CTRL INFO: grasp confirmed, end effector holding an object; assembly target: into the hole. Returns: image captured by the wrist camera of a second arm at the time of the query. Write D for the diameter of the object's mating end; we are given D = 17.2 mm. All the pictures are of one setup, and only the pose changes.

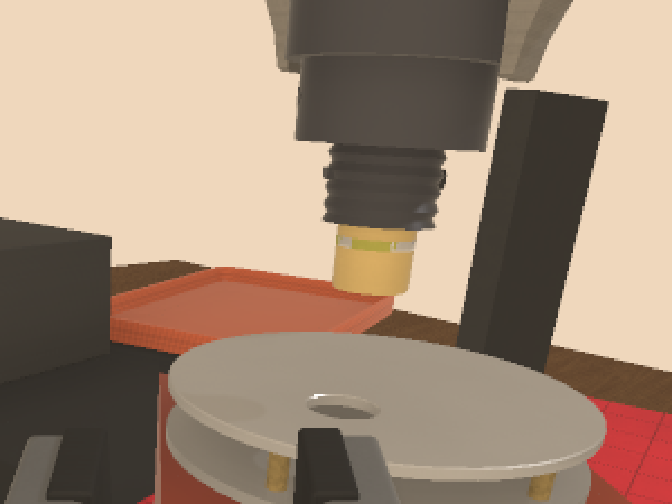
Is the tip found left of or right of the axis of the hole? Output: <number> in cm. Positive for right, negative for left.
+0.23
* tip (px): [369, 288]
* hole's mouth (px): [342, 406]
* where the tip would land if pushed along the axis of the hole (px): [352, 407]
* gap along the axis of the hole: 2.82 cm

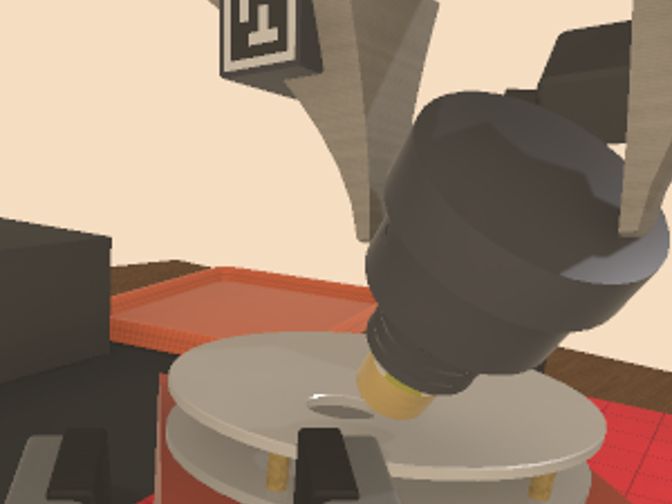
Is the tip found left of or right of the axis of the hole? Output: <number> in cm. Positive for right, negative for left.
+1.03
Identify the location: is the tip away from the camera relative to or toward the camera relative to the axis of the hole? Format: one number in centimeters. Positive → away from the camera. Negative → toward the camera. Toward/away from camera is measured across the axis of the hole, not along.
-1.24
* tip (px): [391, 390]
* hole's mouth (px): [342, 406]
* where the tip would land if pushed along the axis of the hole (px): [384, 429]
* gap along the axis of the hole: 0.91 cm

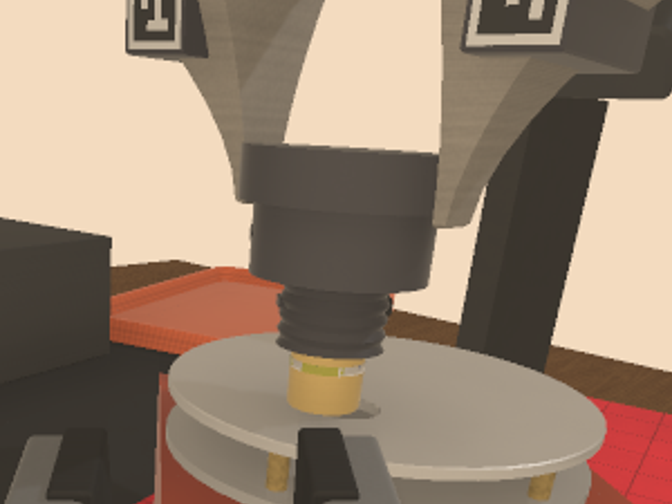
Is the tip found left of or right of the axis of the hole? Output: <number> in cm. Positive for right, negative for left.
-0.48
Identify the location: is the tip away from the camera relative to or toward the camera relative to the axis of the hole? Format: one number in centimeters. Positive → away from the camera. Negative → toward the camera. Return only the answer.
-0.30
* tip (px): [322, 404]
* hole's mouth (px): [342, 406]
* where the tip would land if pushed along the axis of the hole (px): [322, 407]
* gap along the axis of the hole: 0.09 cm

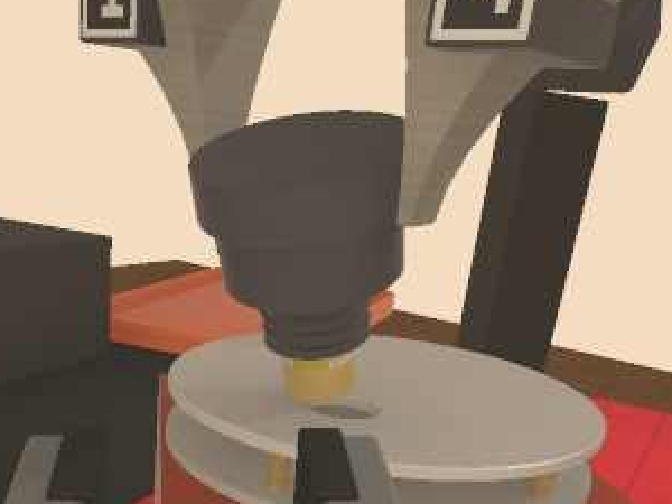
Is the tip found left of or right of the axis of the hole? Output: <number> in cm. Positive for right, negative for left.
-0.59
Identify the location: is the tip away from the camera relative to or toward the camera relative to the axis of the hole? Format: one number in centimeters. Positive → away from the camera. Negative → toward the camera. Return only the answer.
+0.35
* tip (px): [320, 383]
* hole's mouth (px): [342, 406]
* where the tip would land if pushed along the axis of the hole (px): [318, 398]
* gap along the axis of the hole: 0.39 cm

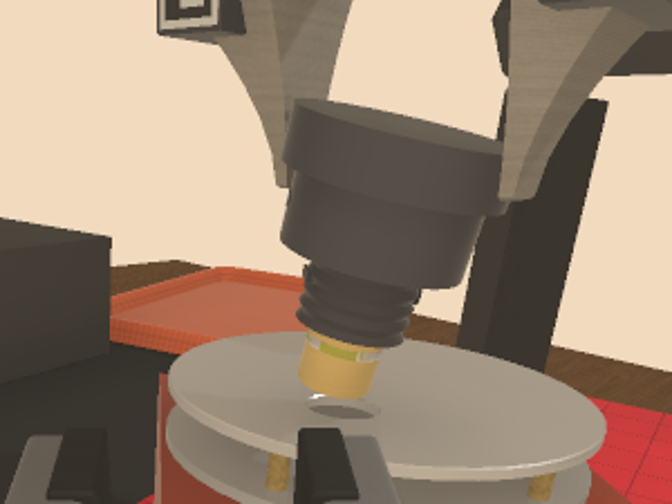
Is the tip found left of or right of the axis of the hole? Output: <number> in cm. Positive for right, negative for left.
-0.30
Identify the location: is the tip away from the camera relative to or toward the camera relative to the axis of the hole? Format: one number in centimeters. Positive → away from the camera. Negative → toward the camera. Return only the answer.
-0.51
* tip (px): [332, 383]
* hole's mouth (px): [342, 406]
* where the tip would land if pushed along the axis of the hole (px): [328, 411]
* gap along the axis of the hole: 0.69 cm
